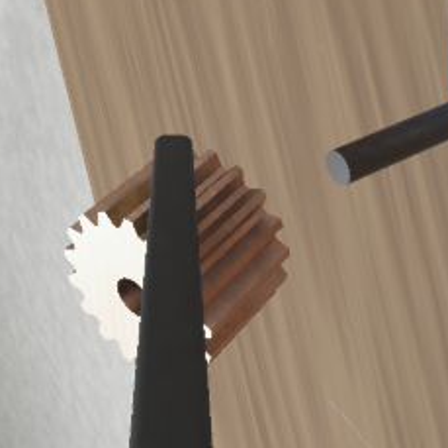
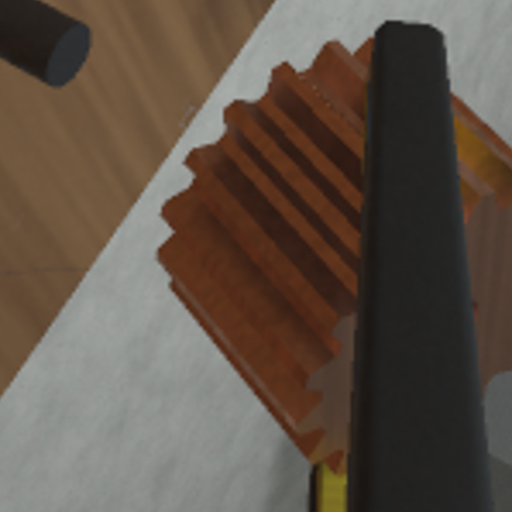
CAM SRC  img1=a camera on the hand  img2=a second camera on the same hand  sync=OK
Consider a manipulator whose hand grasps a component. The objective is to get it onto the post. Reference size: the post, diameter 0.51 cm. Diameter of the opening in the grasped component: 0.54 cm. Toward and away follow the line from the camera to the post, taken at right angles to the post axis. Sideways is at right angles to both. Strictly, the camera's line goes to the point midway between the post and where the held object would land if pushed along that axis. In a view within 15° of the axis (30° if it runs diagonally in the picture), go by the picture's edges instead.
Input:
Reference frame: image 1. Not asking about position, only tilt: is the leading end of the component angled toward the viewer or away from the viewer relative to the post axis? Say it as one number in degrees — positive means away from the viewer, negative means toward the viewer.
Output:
15
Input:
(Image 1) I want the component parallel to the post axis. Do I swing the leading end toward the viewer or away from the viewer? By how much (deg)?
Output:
toward, 15°
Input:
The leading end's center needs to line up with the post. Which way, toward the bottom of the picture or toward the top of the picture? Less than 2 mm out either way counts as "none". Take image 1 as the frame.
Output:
none
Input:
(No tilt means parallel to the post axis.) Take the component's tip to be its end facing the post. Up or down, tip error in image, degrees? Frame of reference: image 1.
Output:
Up 15°
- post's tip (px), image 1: x=337, y=168
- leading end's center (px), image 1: x=215, y=223
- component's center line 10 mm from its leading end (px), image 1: x=167, y=267
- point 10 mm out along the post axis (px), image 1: x=279, y=192
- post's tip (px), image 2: x=69, y=56
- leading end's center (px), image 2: x=297, y=173
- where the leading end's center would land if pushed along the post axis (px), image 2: x=69, y=50
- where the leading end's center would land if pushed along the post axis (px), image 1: x=337, y=171
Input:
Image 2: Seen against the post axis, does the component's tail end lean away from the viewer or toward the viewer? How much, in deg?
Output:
toward, 14°
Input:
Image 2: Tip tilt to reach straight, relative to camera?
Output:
14° toward the camera.
